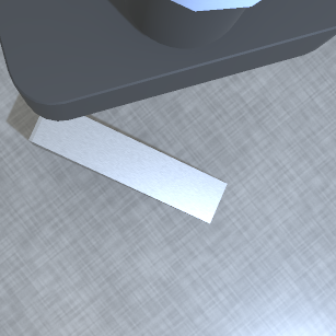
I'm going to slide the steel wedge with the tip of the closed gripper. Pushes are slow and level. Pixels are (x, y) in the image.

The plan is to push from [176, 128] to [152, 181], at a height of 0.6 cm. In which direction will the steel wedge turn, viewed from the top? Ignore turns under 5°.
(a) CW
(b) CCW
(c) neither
a

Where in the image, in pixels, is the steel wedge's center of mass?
[107, 153]

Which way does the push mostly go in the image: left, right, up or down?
down
